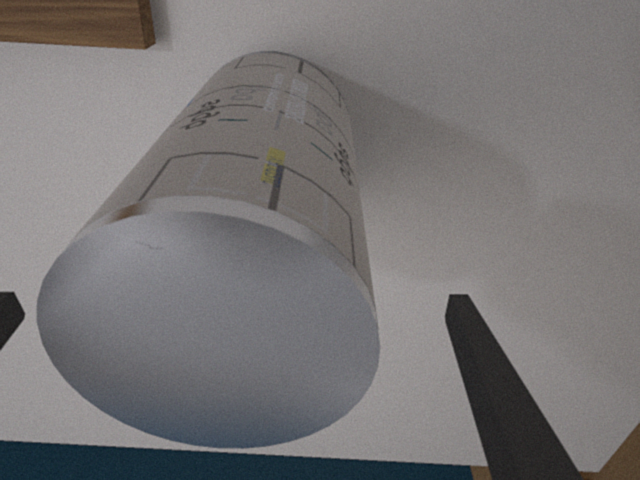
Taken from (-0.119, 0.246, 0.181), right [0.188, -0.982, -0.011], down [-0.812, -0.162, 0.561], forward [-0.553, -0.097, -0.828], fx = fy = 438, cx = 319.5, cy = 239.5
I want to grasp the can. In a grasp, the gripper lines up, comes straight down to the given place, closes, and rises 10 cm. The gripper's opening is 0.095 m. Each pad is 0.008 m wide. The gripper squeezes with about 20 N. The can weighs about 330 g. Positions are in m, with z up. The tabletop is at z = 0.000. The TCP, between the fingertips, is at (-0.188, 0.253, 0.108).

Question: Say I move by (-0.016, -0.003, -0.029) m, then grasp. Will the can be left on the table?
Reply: No.

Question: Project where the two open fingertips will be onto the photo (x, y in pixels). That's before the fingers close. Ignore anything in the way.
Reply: (95, 277) and (414, 278)

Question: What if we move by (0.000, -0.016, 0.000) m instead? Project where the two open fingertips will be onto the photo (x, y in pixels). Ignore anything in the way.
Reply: (92, 313) and (514, 315)

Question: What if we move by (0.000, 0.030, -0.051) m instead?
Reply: (15, 177) and (318, 178)

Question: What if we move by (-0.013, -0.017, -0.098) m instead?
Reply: (200, 175) and (422, 175)

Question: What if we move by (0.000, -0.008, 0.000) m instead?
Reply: (58, 308) and (481, 310)

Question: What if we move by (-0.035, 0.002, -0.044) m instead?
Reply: (103, 289) and (376, 291)
